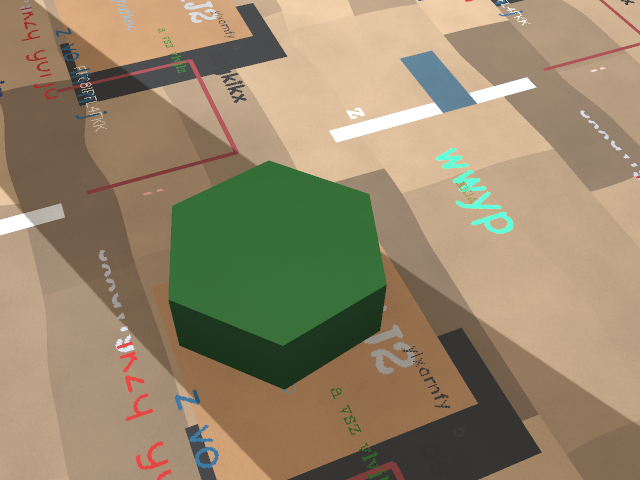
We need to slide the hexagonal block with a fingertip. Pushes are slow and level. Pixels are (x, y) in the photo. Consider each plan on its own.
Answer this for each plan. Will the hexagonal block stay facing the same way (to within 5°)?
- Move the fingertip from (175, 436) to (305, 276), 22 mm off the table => No.
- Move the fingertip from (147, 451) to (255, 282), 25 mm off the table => Yes.
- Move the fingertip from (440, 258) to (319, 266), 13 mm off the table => Yes.
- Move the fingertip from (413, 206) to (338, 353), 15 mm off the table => No.
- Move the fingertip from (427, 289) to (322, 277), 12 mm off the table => Yes.
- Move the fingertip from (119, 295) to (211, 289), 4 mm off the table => Yes.
